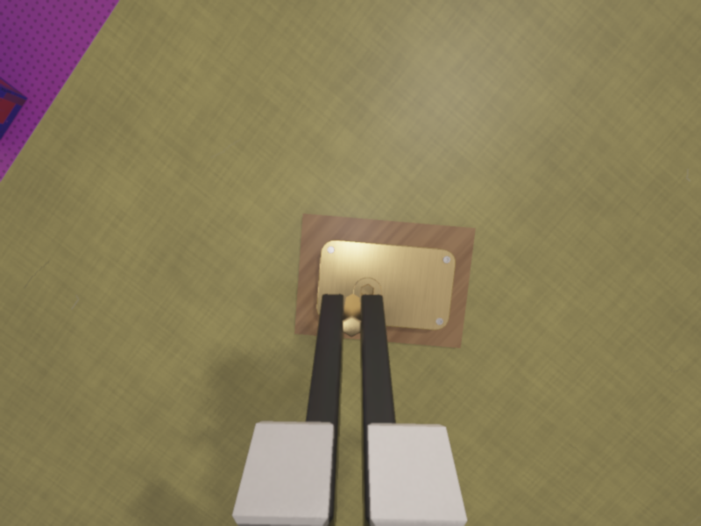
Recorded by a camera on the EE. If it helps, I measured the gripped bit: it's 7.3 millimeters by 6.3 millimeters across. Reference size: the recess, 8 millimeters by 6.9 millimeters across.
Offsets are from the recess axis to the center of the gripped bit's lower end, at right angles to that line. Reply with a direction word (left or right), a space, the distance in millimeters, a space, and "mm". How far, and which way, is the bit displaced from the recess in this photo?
left 8 mm

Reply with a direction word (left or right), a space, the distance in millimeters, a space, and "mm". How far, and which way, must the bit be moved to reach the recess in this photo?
right 8 mm
